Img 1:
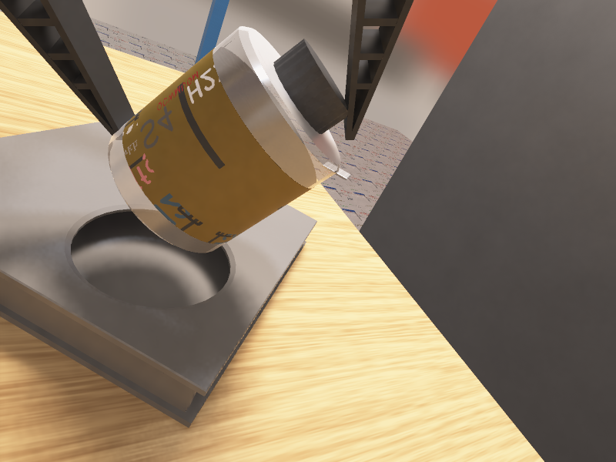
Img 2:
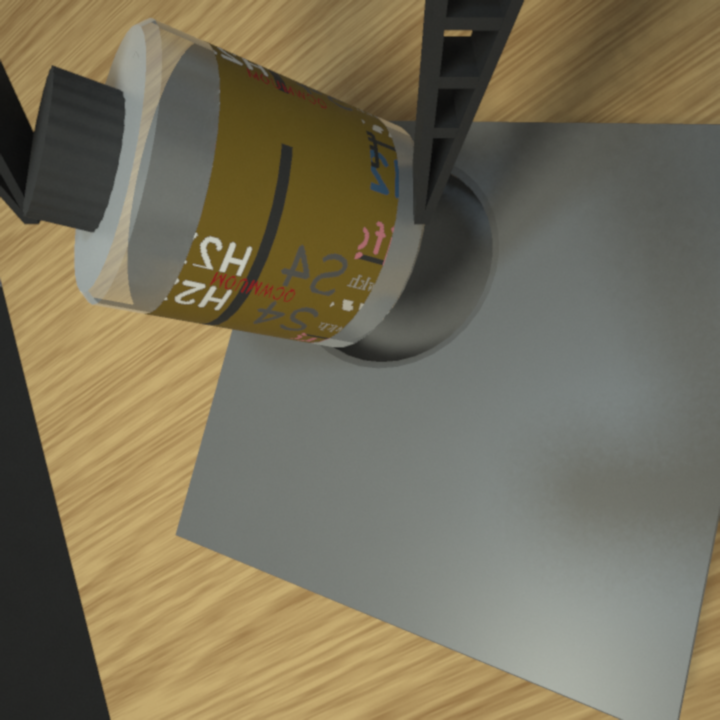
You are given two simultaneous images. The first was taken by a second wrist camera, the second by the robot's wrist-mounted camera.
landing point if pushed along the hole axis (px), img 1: (156, 242)

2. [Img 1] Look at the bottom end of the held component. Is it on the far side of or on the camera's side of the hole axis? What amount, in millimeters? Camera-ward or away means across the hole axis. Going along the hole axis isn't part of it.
far side, 4 mm

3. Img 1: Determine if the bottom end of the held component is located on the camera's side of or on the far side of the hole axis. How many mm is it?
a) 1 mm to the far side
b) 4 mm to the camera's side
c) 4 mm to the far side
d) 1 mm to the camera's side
c

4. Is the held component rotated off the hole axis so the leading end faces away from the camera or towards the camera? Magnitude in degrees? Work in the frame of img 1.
away, 7°
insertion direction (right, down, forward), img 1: [-0.42, 0.80, 0.44]
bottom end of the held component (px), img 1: (172, 191)
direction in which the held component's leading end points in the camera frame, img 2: [0.82, 0.14, 0.56]
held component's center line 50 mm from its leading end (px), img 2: (158, 178)
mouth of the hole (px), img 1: (159, 249)
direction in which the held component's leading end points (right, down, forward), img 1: [-0.82, 0.49, 0.29]
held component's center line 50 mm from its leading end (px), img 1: (274, 116)
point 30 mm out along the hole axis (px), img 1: (178, 188)
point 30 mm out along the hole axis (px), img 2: (341, 218)
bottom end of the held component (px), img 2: (358, 238)

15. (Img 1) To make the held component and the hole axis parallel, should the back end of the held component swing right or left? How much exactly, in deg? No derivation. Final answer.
left, 30°
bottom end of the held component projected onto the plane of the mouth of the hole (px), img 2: (395, 270)
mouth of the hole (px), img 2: (387, 258)
